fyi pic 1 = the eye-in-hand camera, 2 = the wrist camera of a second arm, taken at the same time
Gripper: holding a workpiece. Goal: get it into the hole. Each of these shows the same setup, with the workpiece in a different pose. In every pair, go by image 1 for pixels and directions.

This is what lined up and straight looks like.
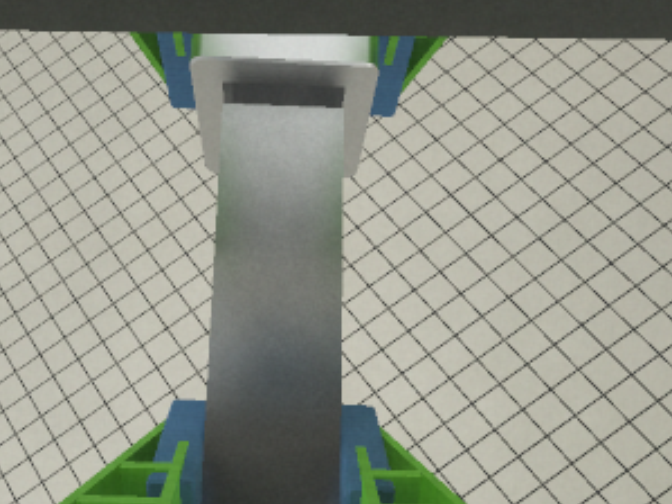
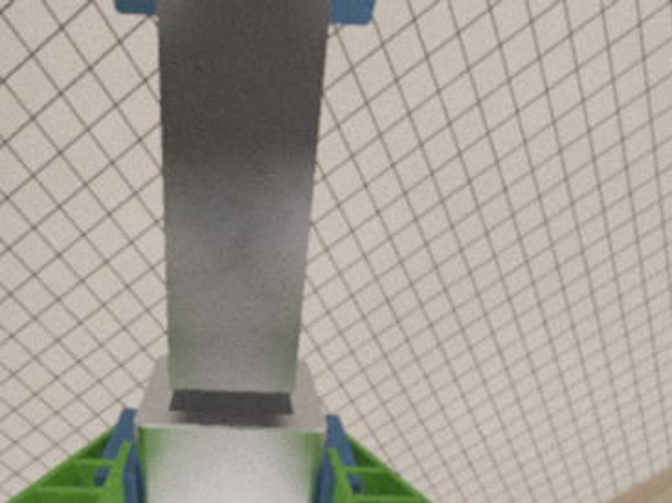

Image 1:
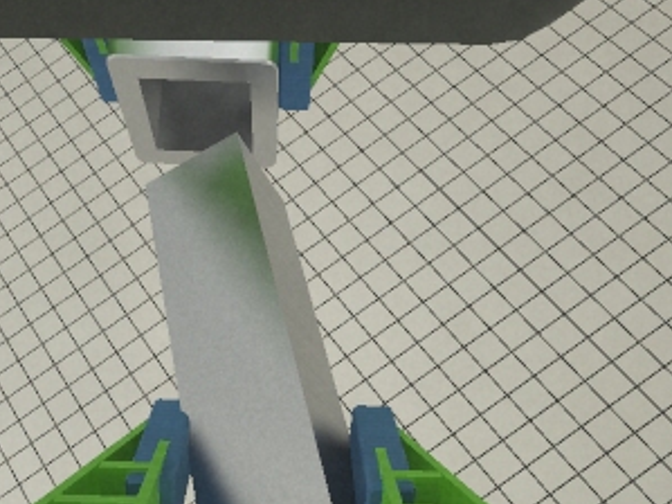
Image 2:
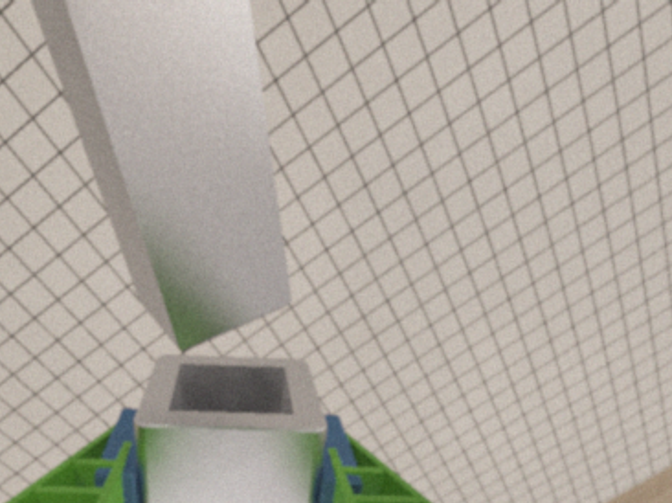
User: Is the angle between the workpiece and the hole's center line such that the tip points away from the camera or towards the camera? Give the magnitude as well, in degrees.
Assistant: 15.6° away
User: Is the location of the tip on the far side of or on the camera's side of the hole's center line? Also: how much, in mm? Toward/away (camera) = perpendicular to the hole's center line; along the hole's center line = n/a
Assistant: 3 mm to the far side
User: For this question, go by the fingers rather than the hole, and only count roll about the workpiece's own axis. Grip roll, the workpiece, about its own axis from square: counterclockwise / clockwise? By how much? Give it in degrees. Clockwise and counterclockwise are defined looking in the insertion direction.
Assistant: 27.1° counterclockwise
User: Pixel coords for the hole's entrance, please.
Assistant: [200, 118]

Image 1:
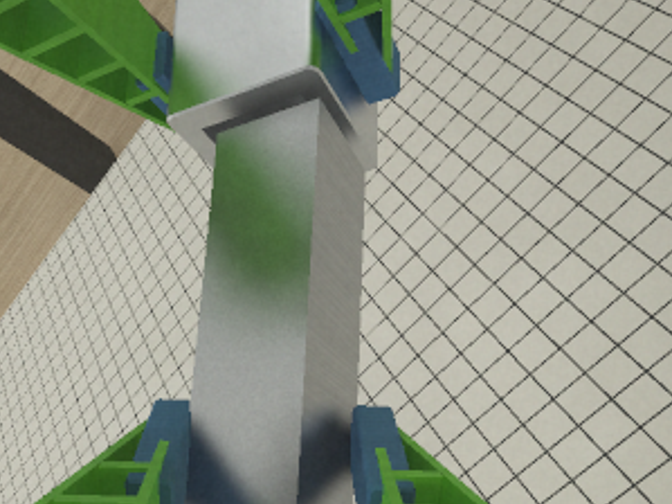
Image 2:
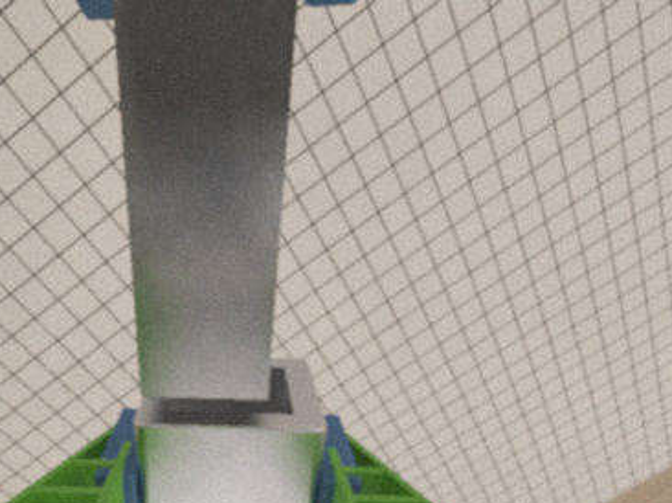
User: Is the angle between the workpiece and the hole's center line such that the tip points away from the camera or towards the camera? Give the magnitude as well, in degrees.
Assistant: 3.0° away
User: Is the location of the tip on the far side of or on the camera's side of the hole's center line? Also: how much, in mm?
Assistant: 3 mm to the camera's side
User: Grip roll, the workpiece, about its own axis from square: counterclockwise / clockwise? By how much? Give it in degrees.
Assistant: 30.0° counterclockwise
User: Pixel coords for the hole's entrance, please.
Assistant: [276, 145]

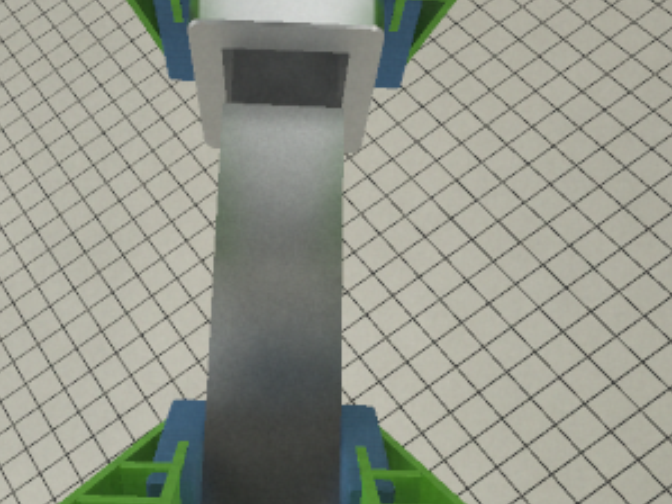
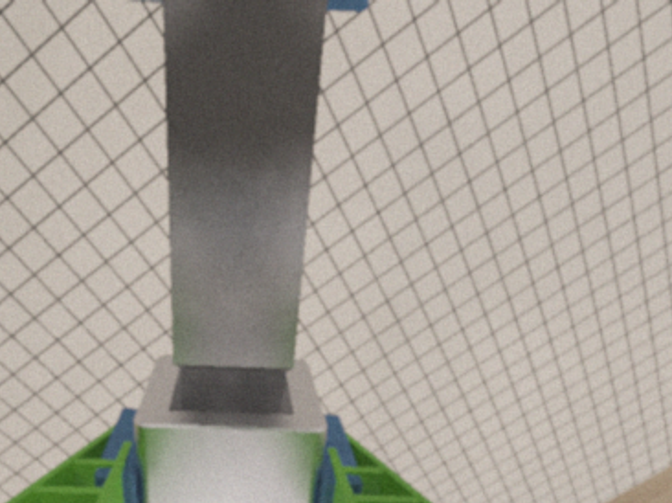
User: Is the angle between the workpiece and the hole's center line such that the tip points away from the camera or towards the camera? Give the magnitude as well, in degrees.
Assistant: 0.0°
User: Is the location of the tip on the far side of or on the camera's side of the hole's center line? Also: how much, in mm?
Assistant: 5 mm to the far side
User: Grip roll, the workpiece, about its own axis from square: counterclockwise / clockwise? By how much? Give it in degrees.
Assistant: 0.0°
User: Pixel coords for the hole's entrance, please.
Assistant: [284, 96]
